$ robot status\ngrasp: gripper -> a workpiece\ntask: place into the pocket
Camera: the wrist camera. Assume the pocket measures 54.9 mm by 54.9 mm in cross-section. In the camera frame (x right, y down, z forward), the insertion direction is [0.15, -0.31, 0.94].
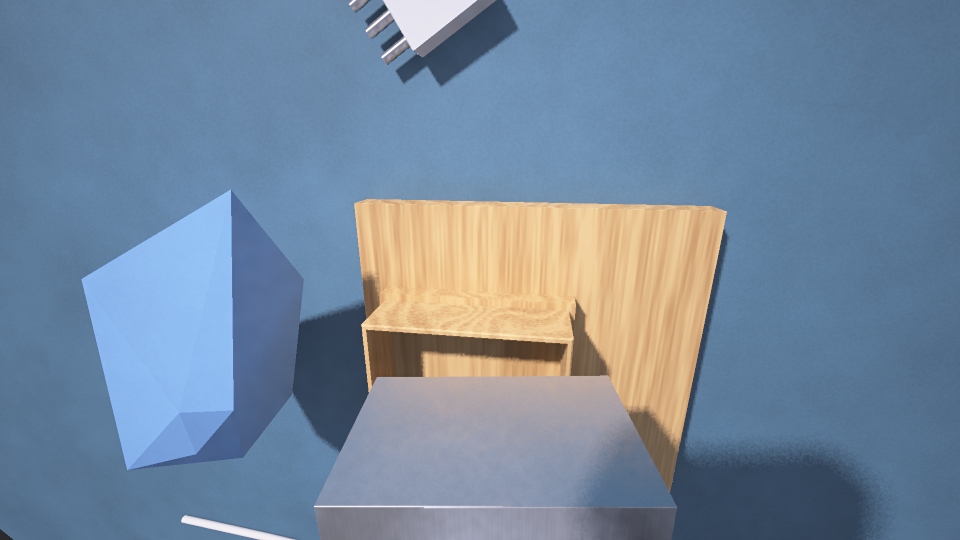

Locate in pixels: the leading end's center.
(492, 468)
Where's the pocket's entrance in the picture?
(464, 421)
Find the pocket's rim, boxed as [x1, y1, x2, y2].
[365, 329, 568, 505]
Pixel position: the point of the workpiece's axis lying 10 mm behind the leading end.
(493, 502)
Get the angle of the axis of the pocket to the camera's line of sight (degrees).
41
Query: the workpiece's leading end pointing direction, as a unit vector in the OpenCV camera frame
[0.02, -0.30, 0.95]
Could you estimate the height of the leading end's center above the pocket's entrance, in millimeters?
13
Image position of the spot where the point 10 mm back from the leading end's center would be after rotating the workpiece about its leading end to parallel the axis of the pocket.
(487, 502)
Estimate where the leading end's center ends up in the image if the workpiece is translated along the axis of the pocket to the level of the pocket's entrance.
(497, 431)
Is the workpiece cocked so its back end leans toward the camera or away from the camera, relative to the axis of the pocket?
toward
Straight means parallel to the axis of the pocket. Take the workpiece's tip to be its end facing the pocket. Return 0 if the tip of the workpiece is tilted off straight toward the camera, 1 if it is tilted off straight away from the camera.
1
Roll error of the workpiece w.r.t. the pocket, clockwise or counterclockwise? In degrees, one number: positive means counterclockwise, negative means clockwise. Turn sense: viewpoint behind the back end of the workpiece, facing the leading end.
1
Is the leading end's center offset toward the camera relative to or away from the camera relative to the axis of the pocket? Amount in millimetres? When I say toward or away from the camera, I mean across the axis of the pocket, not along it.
1 mm away
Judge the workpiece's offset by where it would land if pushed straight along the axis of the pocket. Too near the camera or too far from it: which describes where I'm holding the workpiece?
Too far from it.
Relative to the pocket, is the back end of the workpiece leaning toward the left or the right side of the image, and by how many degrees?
Toward the right side, 7 degrees
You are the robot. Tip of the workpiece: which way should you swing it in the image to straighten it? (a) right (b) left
a
